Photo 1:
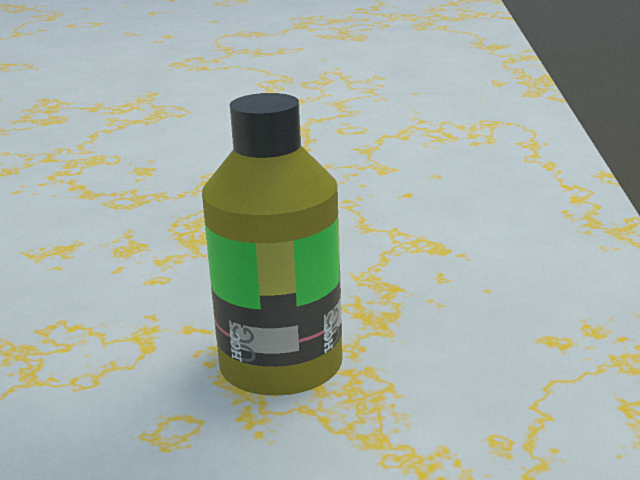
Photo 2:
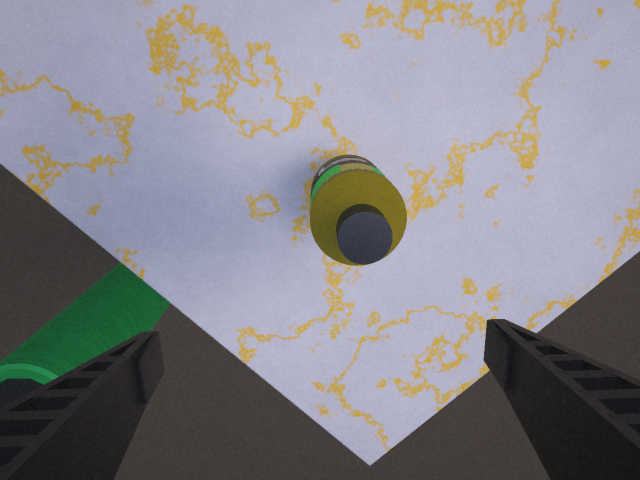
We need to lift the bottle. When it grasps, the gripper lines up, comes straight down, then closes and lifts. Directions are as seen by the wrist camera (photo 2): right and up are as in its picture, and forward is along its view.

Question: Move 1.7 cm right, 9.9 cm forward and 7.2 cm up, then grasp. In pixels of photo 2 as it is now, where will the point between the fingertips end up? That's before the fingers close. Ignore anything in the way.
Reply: [354, 168]

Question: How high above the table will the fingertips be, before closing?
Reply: 9.7 cm

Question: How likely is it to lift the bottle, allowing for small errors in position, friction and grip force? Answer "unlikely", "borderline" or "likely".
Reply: unlikely
